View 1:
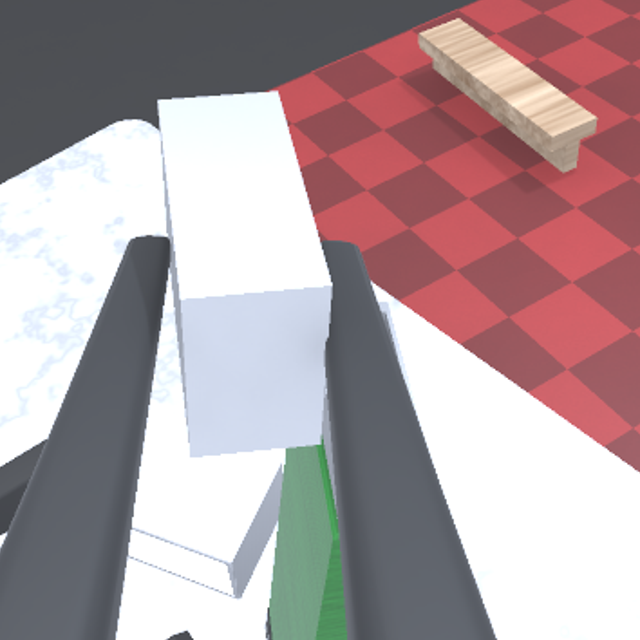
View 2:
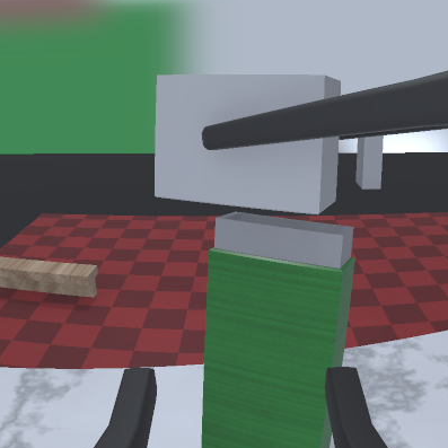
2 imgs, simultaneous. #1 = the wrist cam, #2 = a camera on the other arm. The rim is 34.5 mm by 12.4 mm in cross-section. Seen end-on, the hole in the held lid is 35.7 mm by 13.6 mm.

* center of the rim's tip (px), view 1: [368, 389]
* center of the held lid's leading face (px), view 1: [236, 340]
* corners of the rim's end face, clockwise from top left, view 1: [309, 304], [387, 301], [439, 489], [346, 494]
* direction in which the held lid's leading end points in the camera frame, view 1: [0.01, 0.76, 0.65]
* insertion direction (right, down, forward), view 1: [-0.04, 0.75, 0.66]
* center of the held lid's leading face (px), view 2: [245, 200]
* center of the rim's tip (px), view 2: [284, 222]
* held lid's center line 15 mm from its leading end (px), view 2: [247, 134]
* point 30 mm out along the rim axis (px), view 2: [292, 108]
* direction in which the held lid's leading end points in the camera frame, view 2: [-0.03, 1.00, 0.08]
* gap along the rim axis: 7.7 mm
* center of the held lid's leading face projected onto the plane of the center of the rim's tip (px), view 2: [243, 233]
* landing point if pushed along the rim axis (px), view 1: [235, 376]
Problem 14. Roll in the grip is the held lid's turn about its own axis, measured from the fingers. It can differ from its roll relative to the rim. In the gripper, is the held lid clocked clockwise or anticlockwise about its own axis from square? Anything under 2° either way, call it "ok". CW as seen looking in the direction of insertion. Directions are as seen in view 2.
anticlockwise
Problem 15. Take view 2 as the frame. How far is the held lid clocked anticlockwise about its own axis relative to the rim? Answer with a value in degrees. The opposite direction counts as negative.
+2
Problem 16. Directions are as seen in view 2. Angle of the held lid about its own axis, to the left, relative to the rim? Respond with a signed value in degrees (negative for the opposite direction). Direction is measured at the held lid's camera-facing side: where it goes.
-2
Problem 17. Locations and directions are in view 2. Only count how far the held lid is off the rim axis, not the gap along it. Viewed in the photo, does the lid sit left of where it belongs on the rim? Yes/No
Yes
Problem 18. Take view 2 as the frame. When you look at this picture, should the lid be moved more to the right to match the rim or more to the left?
right
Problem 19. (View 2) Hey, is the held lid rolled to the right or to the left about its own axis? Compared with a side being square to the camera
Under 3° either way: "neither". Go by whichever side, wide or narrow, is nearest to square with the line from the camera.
left
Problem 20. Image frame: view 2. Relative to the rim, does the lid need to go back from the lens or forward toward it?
Back from the lens, 16.5 mm.
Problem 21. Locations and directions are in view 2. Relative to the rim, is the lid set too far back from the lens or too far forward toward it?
Too far forward toward the lens, 16.5 mm.
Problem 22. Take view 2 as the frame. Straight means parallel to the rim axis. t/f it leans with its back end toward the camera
true
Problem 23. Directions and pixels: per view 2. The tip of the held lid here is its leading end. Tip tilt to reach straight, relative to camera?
2° toward the camera.
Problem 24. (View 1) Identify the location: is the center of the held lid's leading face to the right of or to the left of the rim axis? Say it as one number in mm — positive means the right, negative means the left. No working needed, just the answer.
-19.2
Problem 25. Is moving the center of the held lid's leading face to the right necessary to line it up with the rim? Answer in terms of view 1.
yes
